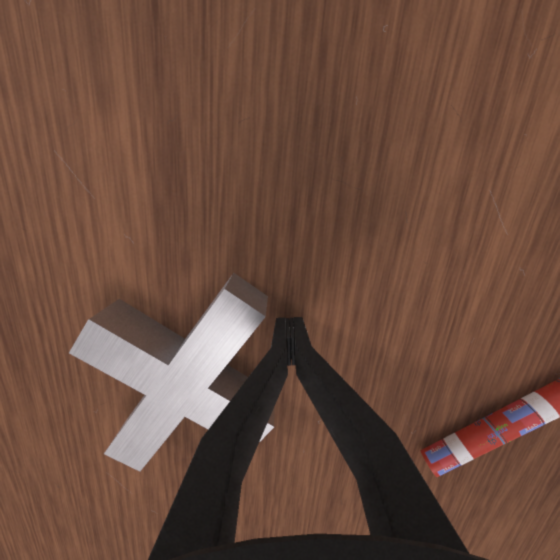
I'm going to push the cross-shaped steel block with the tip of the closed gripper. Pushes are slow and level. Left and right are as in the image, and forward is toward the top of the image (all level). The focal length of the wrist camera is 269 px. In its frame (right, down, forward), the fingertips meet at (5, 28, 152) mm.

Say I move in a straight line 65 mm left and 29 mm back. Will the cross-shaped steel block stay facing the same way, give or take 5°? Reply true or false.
true
